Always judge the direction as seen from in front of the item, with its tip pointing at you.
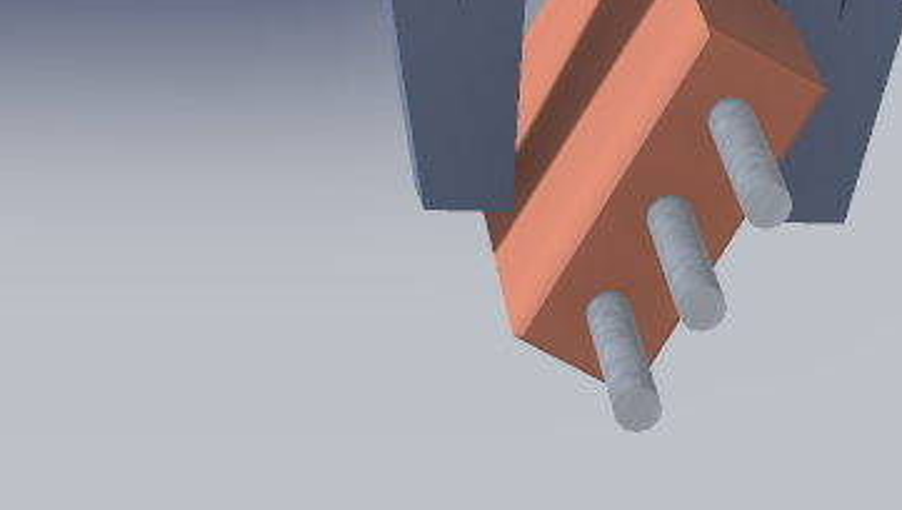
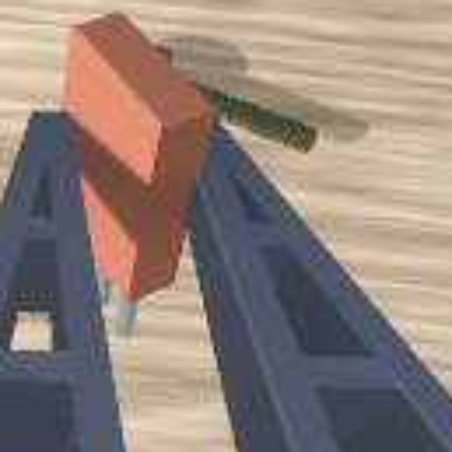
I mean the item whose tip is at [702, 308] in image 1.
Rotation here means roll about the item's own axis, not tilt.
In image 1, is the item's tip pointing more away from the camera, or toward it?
Toward

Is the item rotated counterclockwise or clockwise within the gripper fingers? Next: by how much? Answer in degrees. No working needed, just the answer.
27 degrees clockwise
